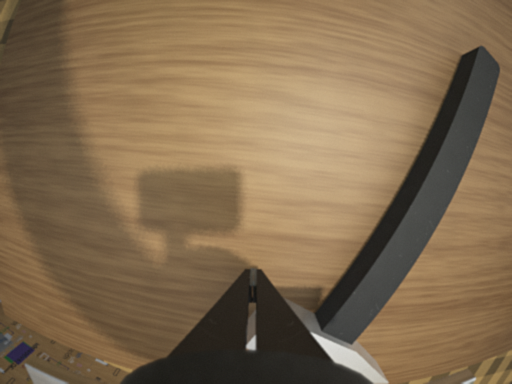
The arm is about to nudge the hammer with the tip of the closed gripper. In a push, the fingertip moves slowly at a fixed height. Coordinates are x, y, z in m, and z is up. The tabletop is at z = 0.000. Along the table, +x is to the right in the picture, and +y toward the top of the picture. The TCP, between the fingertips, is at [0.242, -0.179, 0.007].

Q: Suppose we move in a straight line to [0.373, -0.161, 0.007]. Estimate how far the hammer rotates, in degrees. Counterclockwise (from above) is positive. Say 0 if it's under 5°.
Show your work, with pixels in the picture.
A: The push goes from [253, 276] to [442, 238].
In the picture, it goes mostly right.
The center of mass is at [331, 328]. Projected to the push's height, it's at [328, 323].
The push's line passes above the center of mass.
Pushing right, above the center of mass, turns it clockwise.
Answer: -28
